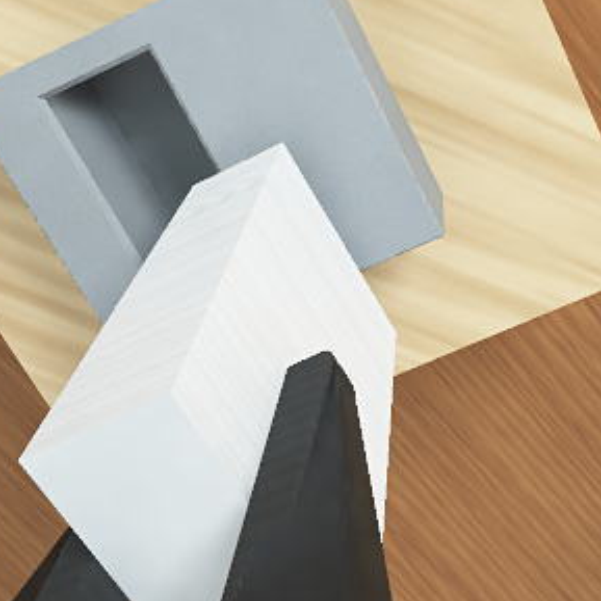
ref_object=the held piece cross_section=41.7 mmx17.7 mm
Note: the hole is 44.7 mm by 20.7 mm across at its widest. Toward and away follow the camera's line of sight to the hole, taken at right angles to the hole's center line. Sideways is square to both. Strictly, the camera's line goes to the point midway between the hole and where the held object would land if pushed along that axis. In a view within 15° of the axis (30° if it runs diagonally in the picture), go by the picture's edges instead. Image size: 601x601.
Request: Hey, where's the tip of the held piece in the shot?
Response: (297, 261)
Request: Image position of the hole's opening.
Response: (159, 187)
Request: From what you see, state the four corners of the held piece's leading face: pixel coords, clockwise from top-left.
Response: (193, 185), (282, 142), (396, 332), (311, 369)
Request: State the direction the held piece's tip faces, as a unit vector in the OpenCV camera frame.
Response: [0.00, -0.33, 0.94]
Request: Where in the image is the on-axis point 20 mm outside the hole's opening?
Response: (122, 232)
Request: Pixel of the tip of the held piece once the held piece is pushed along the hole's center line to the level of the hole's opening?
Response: (299, 255)
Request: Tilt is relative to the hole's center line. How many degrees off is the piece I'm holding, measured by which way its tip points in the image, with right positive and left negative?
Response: -2°
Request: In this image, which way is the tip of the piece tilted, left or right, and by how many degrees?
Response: Left, 2 degrees
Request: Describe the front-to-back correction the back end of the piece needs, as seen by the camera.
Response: Leaning toward the camera
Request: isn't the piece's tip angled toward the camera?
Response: yes
